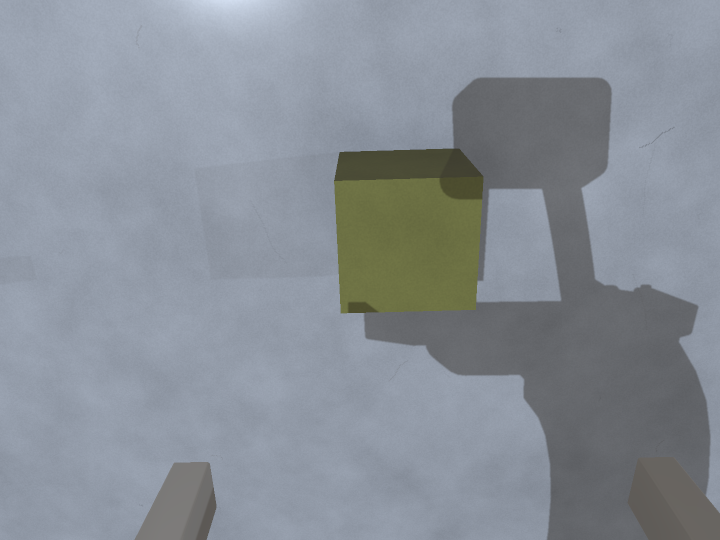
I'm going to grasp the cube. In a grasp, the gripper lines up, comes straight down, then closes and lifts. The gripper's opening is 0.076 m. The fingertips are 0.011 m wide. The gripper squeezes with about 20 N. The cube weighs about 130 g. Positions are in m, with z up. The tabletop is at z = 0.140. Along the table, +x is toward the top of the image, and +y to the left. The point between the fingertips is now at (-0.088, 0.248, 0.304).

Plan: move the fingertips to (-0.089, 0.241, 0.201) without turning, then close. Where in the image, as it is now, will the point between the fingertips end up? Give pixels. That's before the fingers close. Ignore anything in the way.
(414, 266)

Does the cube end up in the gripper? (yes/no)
no
